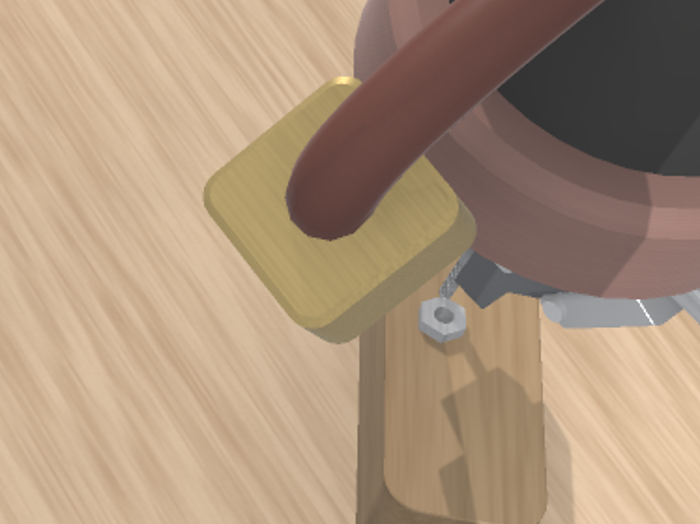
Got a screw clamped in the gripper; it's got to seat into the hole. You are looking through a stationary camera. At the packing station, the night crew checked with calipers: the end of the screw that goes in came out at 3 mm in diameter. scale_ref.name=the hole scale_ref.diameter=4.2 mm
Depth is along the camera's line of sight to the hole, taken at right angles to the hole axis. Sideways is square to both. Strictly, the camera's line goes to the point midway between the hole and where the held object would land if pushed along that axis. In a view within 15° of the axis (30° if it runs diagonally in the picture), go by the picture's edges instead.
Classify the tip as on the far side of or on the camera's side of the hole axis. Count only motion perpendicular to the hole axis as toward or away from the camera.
Far side
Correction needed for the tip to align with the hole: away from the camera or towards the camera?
Towards
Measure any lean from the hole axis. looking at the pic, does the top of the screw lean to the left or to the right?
right
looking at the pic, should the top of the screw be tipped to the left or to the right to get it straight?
left
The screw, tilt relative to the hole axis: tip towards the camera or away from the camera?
Away
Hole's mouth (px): (443, 315)
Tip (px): (445, 292)
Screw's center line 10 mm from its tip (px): (462, 267)
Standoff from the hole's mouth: 0.3 mm
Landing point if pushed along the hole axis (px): (445, 293)
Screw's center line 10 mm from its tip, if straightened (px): (459, 262)
